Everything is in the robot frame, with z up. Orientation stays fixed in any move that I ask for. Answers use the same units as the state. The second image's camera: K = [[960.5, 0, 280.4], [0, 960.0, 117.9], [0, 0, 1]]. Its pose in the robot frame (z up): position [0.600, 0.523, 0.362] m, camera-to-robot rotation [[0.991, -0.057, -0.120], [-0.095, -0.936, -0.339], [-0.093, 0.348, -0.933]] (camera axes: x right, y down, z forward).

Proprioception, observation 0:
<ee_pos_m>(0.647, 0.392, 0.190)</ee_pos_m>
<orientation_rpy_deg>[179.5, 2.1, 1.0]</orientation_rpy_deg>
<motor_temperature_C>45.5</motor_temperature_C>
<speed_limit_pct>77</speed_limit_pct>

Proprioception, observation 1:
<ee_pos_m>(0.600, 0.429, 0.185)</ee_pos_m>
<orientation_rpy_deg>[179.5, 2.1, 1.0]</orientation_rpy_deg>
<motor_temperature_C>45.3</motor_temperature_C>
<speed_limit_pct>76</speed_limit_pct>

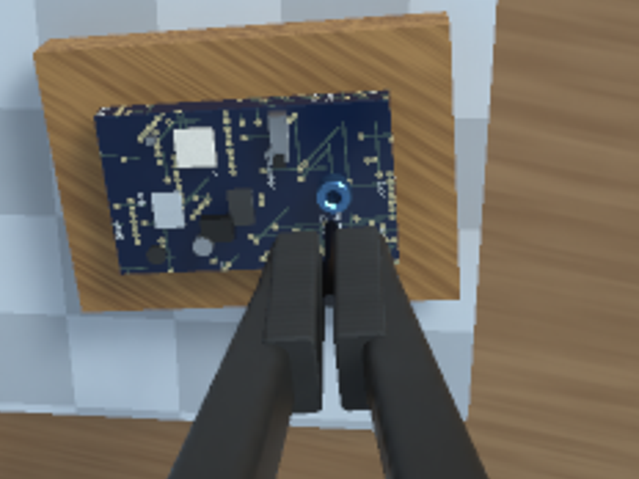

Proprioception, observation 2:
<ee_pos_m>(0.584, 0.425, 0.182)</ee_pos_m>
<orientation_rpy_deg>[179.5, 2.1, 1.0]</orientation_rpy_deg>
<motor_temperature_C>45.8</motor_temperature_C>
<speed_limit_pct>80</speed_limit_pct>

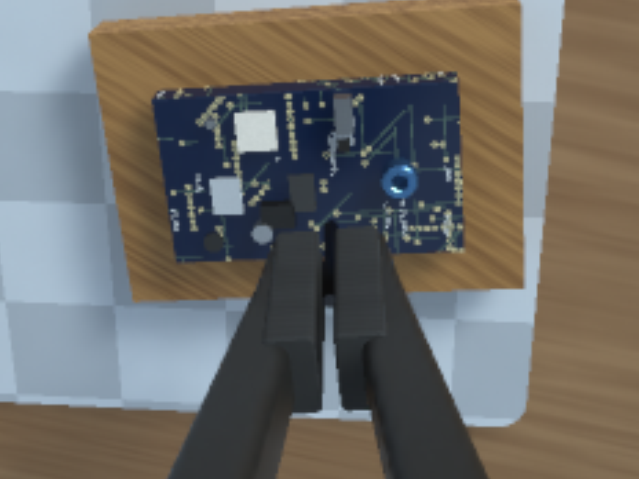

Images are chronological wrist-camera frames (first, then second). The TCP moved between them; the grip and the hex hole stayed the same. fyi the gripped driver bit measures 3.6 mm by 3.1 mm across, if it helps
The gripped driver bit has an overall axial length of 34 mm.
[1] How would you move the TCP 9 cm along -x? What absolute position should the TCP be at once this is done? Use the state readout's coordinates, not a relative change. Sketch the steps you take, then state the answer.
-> Now at (0.584, 0.425, 0.182)
Move by (-0.090, 0.000, 0.000)
x: 0.584 - 0.090 = 0.494
y: 0.425 + 0.000 = 0.425
z: 0.182 + 0.000 = 0.182
Final answer: (0.494, 0.425, 0.182)
